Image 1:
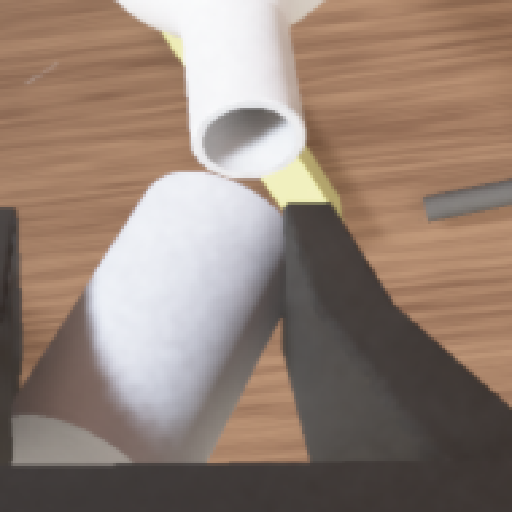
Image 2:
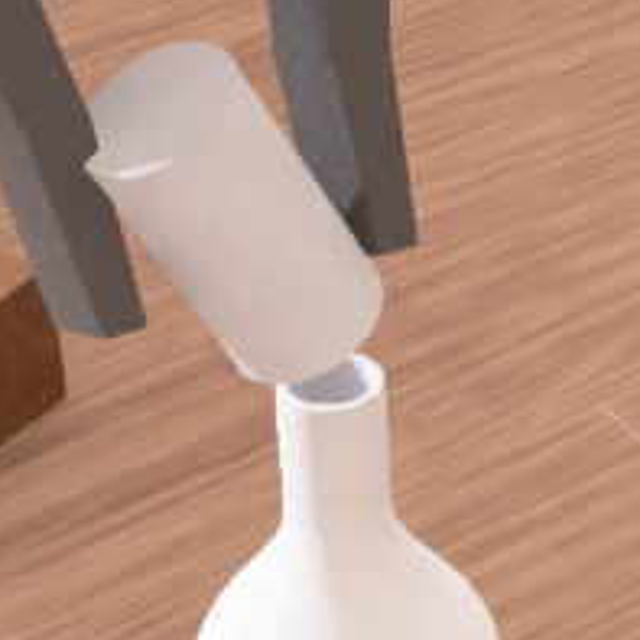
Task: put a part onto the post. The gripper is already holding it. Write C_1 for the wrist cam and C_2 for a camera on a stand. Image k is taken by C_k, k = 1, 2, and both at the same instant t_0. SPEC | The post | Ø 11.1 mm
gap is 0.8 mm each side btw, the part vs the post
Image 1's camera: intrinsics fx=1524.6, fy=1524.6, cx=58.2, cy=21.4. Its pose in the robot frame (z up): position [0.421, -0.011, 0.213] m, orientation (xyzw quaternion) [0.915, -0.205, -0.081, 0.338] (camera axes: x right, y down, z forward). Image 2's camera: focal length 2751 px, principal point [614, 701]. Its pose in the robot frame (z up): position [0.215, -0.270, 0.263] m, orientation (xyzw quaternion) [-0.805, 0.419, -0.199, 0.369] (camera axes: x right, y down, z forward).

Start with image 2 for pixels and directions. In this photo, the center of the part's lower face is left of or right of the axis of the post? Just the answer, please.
Left
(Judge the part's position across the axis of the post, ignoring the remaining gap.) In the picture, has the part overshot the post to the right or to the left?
It has overshot to the left.
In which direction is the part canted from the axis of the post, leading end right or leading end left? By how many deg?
25° right
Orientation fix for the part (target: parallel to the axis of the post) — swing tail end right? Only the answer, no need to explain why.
Yes
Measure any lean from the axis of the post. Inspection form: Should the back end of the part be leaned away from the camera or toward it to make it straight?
The back end should be leaned 12° away from the camera.
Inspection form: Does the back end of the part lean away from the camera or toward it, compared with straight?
The back end leans 12° toward the camera.
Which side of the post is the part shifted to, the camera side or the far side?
The camera side, 4.1 mm.
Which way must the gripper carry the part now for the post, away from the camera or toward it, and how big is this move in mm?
Away from the camera, 4.1 mm.
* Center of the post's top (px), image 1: [248, 140]
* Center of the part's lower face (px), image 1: [222, 236]
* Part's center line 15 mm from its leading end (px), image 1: [155, 352]
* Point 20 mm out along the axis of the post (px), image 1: [268, 302]
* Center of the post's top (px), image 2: [329, 379]
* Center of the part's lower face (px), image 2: [309, 321]
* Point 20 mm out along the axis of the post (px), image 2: [318, 206]
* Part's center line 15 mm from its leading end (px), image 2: [235, 219]
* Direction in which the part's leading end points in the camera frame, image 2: [0.38, 0.53, 0.76]
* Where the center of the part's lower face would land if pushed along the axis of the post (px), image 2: [315, 403]
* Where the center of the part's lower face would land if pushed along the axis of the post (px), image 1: [215, 162]
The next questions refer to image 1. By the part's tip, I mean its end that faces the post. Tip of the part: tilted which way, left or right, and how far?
27° to the right
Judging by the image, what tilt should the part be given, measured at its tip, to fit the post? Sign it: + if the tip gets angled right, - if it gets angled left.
-27°
